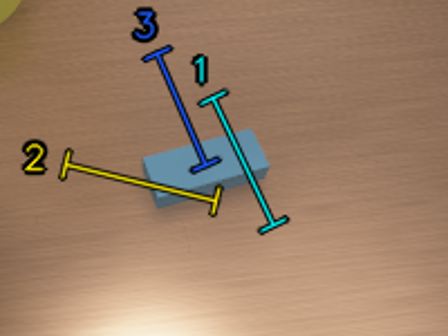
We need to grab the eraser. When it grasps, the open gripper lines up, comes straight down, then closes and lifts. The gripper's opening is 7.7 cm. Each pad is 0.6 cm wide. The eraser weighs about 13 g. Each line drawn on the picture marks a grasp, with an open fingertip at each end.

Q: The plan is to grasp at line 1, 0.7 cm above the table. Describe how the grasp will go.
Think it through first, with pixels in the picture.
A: Open fingertips: (213, 98) and (273, 225)
Way in: clear.
The fingers overlap it by 0.6 cm from their tips.
Width at the pads: 2.2 cm
Once gripped, the pads press on it head-on.
Weight: about 13 g
Center of mass: (204, 168), 2.0 cm horizontally from the middle of where it's gripped
The pads can hold that.
Answer: It's held firmly, and lifts cleanly.
